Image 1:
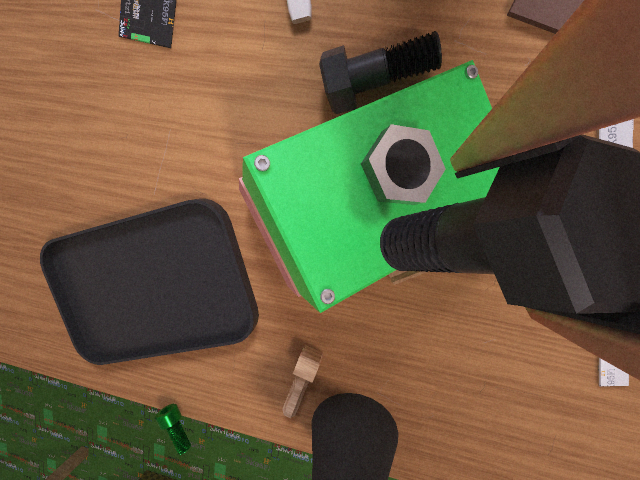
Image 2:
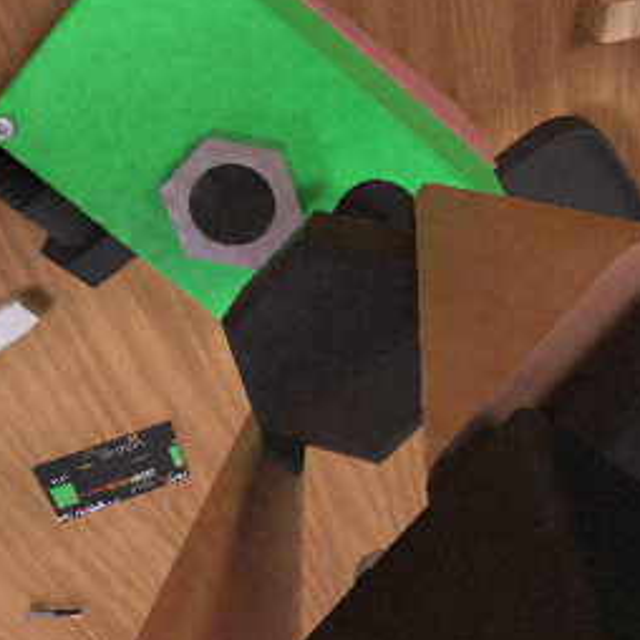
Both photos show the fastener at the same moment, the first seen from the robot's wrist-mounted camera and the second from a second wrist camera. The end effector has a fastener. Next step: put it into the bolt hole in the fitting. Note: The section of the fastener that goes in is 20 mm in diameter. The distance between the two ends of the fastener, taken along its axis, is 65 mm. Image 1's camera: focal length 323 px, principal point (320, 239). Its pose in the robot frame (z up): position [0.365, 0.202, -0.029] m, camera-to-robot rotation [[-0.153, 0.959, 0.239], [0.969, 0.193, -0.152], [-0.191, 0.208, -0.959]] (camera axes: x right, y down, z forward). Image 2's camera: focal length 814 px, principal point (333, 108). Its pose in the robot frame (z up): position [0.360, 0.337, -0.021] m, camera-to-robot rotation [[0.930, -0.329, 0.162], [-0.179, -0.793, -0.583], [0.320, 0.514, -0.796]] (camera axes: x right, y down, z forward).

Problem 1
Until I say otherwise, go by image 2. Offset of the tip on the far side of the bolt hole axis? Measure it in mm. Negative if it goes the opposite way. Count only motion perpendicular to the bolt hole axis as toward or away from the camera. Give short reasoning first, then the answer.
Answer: Image 2: tip at (378, 221), bolt hole at (232, 205)
Image 1: tip at (402, 243), bolt hole at (408, 164)
Let g be the gap along the axis, d the offset away from image 2's camera, and s the offset to the right in image 2
s ≈ 33.3 mm
In image 2 it looks -9.1 mm out along the axis: 0.38 g + 0.9 d - 0.2 s = -9.1
In image 1 it looks -12.2 mm out along the axis: 0.52 g - 0.45 d - 0.72 s = -12.2
Solving: g = 14.9 mm, d = -9.0 mm
Answer: -9.0
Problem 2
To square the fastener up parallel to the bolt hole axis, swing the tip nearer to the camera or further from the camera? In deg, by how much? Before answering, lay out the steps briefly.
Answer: Tip at (378, 221)
50 mm back along its center line: (351, 315)
If it were straight, that would be at (384, 340)
The difference has a component of 16.7 px nearer to the camera
At about 5.76 px/mm, that's 16.7 / 5.76 = 2.9 mm
Its back end leans asin(2.9 / 50) = 3° that way, so its tip points further from the camera
Answer: 3° nearer
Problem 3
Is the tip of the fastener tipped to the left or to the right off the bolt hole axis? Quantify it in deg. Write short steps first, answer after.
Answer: Tip at (378, 221)
50 mm back along its center line: (351, 315)
If it were straight, that would be at (384, 340)
The difference has a component of 37.4 px to the left
At about 6.33 px/mm, that's 37.4 / 6.33 = 5.9 mm
Its back end leans asin(5.9 / 50) = 7° that way, so its tip points to the right
Answer: 7° right
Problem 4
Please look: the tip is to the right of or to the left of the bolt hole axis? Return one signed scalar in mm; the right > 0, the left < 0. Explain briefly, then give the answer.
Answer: Tip at (378, 221), bolt hole at (232, 205)
Gap along the axis ≈ 15.0 mm
Pushed straight in, it lands at (377, 197)
Its miss has a component of 140.7 px to the right
Scale that way ≈ 4.23 px/mm
Offset = 140.7 / 4.23 = 33.3 mm
Answer: 33.3
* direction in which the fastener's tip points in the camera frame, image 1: [-0.35, 0.07, 0.93]
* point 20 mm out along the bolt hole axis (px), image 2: (217, 238)
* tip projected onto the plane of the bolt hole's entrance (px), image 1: (384, 243)
